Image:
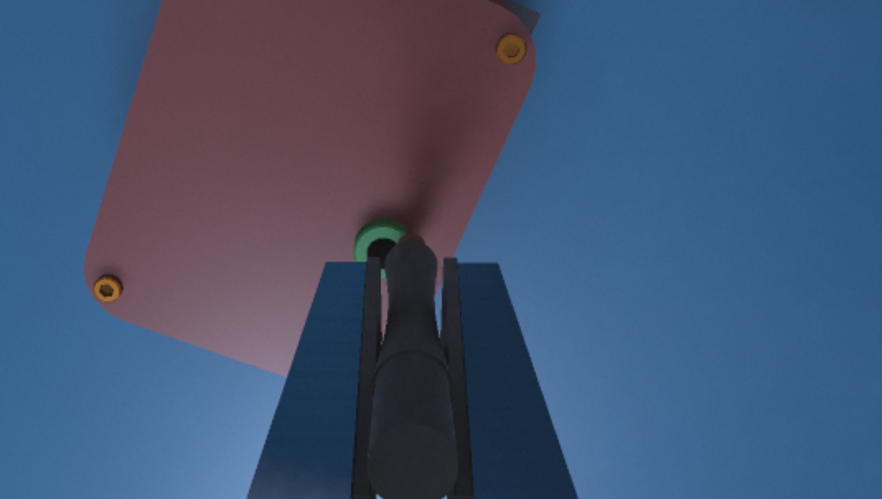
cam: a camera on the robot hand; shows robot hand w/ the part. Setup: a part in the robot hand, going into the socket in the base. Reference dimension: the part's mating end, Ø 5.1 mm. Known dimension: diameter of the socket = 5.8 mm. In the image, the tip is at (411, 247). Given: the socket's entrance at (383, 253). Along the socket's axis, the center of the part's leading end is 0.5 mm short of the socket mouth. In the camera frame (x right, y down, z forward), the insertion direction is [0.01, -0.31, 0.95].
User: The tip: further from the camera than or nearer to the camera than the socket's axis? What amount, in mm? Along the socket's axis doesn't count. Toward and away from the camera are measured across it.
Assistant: 1.5 mm nearer
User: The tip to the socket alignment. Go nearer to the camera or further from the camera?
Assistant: Further
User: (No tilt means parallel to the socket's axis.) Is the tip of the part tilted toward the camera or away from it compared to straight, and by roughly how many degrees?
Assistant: Away from the camera, 9°
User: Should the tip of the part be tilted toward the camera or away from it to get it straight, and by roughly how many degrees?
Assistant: Toward the camera, 9°
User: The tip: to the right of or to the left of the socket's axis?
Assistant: Right
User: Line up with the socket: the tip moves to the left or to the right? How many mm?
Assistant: 4.5 mm left
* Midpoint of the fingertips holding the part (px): (411, 298)
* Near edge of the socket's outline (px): (384, 237)
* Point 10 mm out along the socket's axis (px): (381, 279)
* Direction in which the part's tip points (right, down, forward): [0.00, -0.15, 0.99]
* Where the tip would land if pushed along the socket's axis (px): (411, 246)
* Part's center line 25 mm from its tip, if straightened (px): (410, 320)
